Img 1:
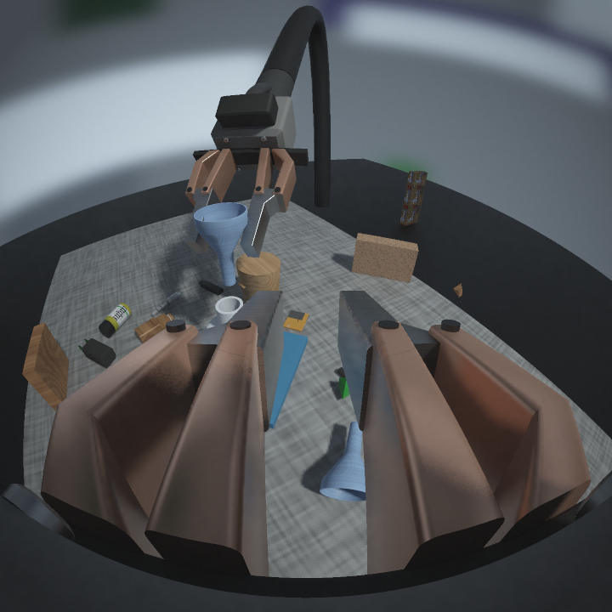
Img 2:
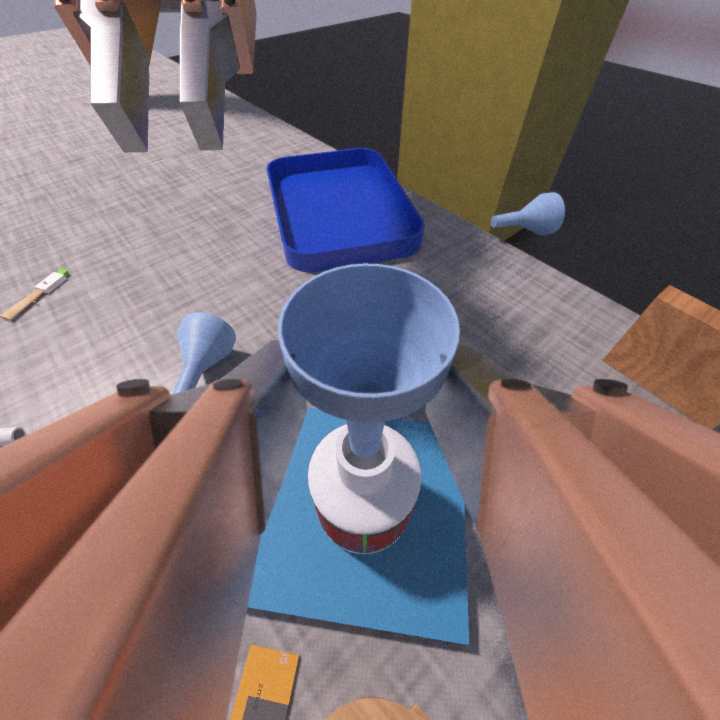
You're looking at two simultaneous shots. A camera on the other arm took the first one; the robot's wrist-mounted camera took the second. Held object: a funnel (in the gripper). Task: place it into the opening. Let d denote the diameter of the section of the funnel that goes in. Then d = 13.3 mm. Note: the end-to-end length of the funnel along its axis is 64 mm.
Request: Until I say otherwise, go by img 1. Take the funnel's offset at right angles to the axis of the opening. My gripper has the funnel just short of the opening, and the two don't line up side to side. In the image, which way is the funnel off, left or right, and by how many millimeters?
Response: Right, 3.5 mm
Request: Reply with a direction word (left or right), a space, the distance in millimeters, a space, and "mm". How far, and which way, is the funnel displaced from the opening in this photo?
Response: right 3.5 mm
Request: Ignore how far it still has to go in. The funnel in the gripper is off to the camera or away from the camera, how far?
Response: Away from the camera, 6.4 mm.
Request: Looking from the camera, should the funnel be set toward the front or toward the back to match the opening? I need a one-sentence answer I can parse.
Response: It should be set toward the front.
